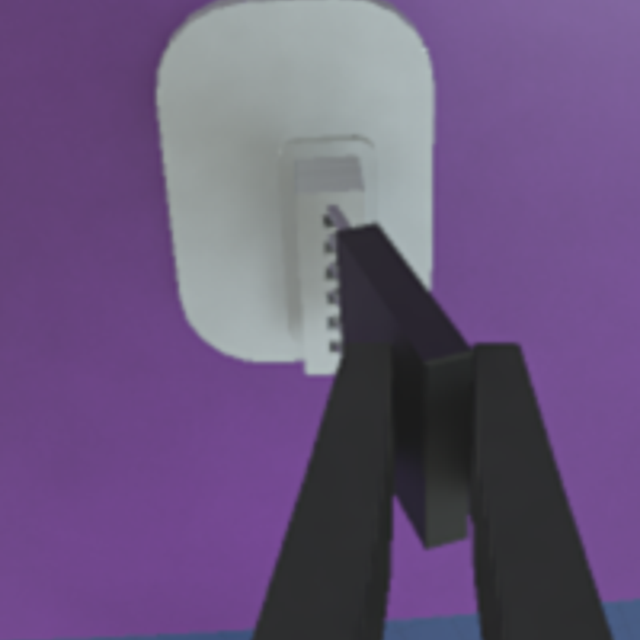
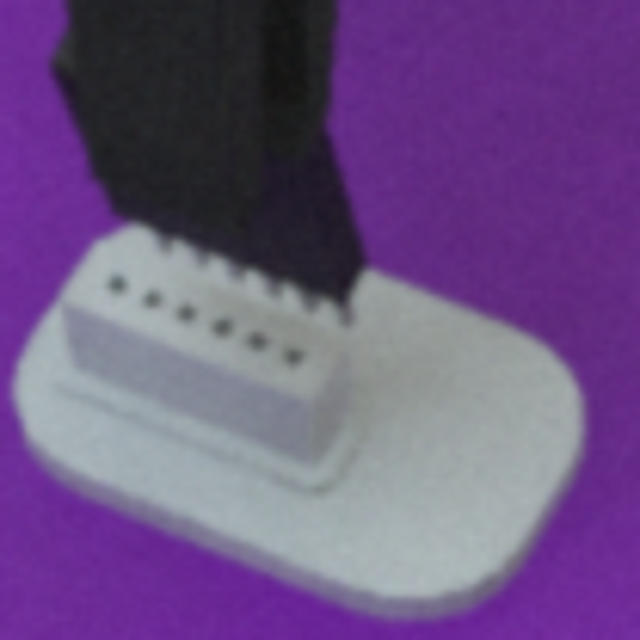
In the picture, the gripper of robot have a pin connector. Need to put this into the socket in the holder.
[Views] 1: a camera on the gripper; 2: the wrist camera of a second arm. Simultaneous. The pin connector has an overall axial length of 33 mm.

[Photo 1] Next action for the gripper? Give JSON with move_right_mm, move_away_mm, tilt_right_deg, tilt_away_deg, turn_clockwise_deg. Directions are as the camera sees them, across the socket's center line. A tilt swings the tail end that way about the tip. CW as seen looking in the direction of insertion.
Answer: {"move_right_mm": -0.3, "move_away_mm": 5.8, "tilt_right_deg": -15, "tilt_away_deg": 0, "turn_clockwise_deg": 1}
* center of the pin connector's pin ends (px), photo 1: (335, 278)
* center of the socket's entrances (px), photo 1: (333, 287)
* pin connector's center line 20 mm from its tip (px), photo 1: (398, 378)
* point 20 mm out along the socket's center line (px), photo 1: (342, 388)
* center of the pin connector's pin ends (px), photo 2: (257, 285)
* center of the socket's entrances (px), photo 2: (204, 319)
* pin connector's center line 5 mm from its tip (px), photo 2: (247, 258)
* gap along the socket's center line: 7.5 mm
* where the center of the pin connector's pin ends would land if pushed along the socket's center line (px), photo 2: (262, 343)
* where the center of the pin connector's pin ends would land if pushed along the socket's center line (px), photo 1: (332, 244)
